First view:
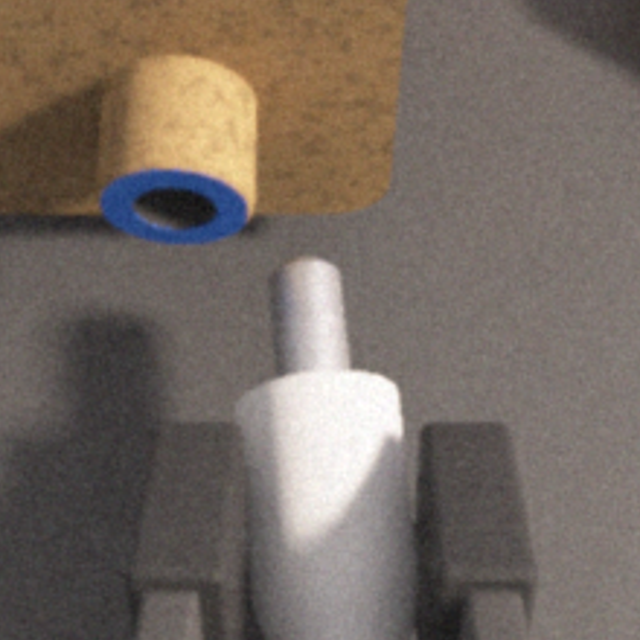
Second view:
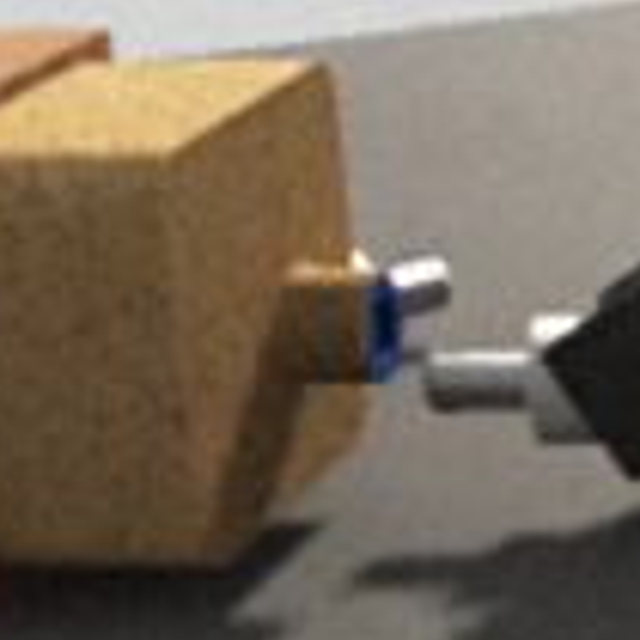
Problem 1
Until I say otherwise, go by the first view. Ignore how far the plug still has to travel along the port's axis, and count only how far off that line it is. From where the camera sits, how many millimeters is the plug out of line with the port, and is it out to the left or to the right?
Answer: 9.4 mm, to the right

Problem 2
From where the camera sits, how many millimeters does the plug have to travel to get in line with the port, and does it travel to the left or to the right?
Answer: 9.4 mm, to the left

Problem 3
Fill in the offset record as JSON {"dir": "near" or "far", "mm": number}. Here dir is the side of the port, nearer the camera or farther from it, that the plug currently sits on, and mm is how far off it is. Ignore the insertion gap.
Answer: {"dir": "far", "mm": 7.7}

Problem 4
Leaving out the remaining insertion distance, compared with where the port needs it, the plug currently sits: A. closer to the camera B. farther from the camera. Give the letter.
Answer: B

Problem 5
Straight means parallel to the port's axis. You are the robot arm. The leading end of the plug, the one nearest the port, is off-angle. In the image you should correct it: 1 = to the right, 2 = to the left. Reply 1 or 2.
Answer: 1

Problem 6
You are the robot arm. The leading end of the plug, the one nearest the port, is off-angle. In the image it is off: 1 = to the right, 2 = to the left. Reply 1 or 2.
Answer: 2

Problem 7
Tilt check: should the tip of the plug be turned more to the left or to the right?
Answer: right
